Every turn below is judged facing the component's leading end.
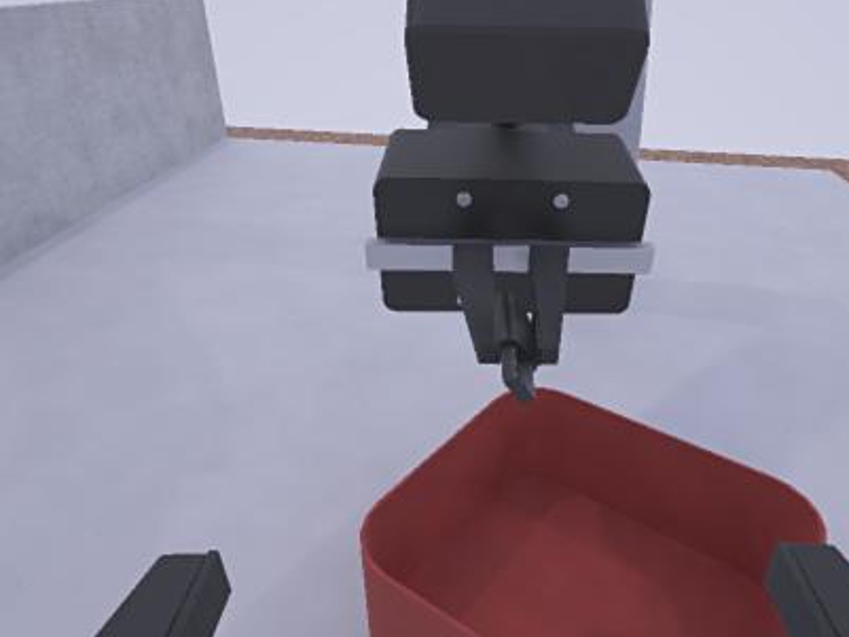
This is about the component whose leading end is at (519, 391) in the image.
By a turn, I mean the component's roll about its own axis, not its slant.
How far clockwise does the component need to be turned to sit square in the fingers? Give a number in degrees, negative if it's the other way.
30
